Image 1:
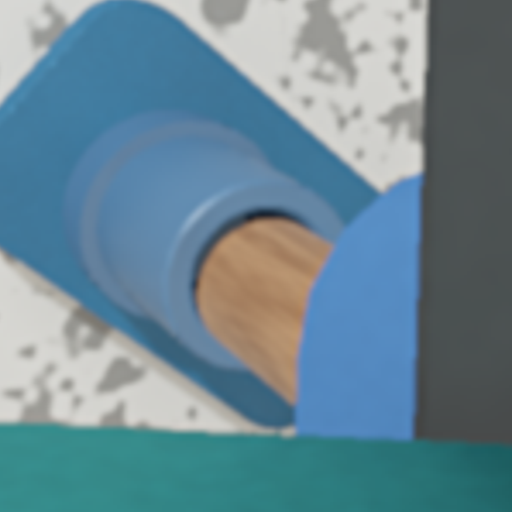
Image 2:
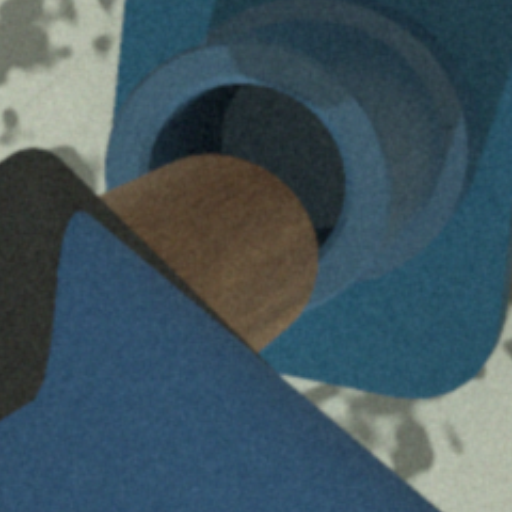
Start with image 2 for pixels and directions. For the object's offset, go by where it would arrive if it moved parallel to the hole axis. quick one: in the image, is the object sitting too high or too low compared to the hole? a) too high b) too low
b
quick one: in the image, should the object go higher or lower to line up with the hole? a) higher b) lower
a
